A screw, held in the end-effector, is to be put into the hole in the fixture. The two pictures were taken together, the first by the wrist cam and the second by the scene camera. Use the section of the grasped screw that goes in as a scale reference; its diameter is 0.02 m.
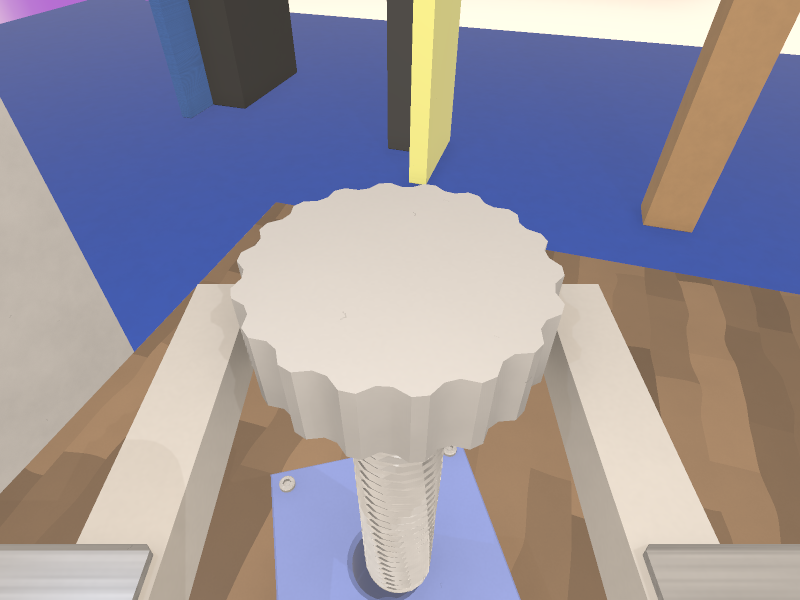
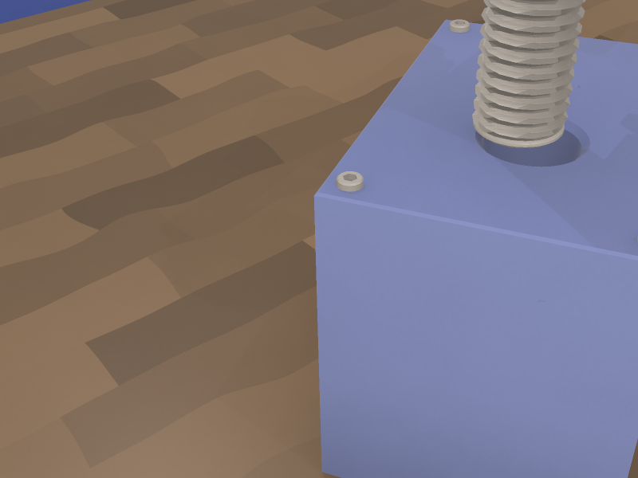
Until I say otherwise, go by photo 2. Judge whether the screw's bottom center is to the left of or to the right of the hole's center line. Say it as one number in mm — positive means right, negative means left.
-3.2
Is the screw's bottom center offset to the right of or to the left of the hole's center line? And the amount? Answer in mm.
3.2 mm left
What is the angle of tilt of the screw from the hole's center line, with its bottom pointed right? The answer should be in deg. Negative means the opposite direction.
-0.4
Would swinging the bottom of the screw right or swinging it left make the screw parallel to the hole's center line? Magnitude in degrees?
0.4° right
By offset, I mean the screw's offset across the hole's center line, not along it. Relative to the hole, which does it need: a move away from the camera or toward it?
toward
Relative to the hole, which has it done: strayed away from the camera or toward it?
away
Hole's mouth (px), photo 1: [386, 559]
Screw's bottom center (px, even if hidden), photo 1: [398, 558]
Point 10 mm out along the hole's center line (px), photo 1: [386, 546]
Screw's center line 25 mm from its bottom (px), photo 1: [398, 522]
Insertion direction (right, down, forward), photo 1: [-0.01, 0.75, 0.67]
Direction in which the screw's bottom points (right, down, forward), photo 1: [0.00, 0.74, 0.67]
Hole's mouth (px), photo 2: [532, 137]
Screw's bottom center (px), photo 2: [518, 127]
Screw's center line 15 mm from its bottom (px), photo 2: [526, 62]
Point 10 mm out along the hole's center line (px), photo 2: [537, 95]
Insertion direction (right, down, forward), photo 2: [0.02, 0.82, 0.58]
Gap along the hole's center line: 1.5 mm
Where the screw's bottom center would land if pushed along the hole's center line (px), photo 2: [517, 133]
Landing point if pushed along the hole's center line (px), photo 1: [398, 560]
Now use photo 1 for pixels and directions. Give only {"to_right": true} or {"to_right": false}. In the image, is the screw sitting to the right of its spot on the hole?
{"to_right": true}
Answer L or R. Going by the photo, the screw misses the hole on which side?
R
